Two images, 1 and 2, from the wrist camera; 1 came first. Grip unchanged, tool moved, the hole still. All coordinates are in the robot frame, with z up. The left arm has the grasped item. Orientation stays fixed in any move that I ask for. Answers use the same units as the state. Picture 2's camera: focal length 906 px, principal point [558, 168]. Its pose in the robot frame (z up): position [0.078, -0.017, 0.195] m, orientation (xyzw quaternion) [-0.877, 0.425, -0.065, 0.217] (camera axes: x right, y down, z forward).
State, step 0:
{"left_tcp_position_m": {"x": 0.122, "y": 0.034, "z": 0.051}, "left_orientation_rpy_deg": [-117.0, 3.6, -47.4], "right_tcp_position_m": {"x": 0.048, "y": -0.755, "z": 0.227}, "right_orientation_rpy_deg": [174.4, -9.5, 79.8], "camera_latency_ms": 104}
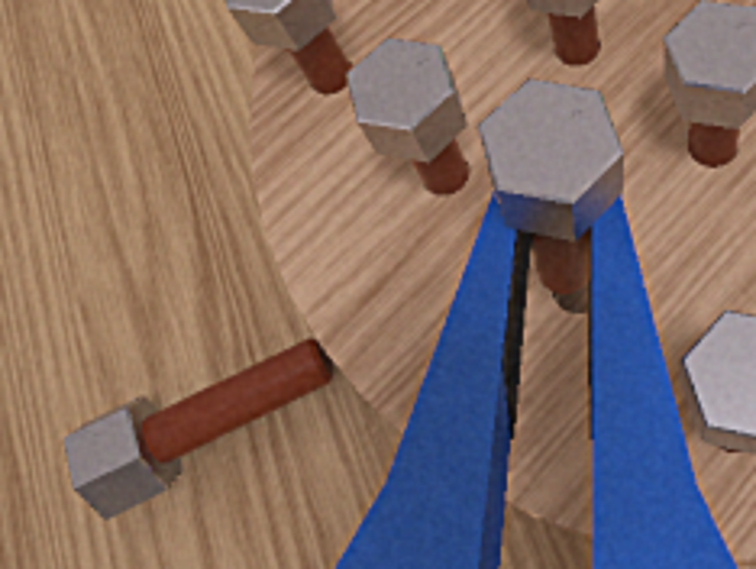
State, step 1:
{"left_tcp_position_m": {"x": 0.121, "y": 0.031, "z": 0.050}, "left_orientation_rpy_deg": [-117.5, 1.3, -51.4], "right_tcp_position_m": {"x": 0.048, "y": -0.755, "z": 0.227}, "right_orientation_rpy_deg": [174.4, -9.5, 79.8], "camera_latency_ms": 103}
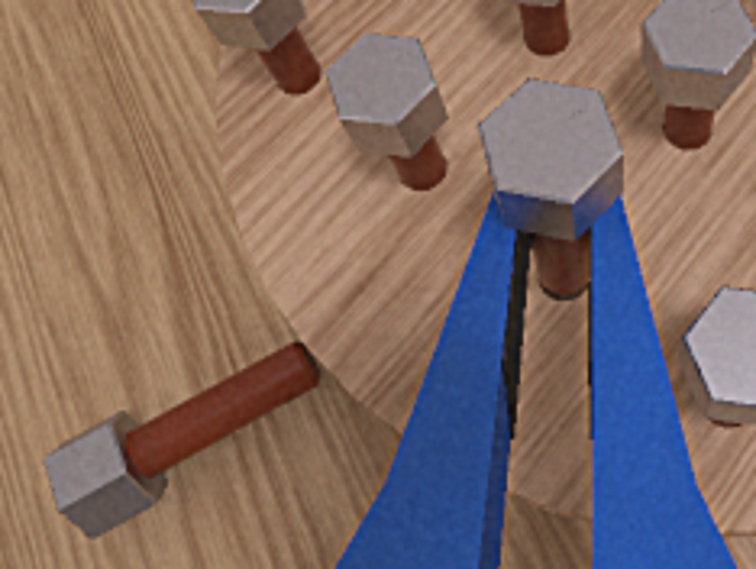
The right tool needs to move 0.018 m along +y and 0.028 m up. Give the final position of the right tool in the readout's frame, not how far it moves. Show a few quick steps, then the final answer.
Now at {"x": 0.048, "y": -0.755, "z": 0.227}
Move by {"x": 0.000, "y": 0.018, "z": 0.028}
x: 0.048 + 0.000 = 0.048
y: -0.755 + 0.018 = -0.737
z: 0.227 + 0.028 = 0.255
=> {"x": 0.048, "y": -0.737, "z": 0.255}
